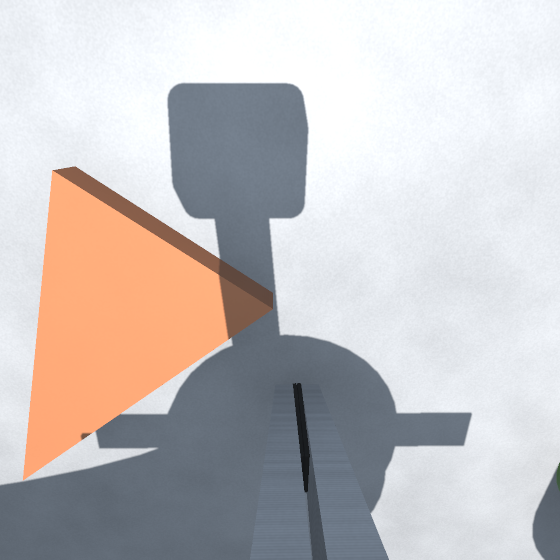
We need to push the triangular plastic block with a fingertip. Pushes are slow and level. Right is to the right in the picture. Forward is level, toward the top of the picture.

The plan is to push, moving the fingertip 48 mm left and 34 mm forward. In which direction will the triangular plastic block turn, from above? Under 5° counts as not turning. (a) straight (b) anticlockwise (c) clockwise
b

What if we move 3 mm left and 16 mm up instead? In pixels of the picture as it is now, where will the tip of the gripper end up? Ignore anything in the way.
[289, 431]
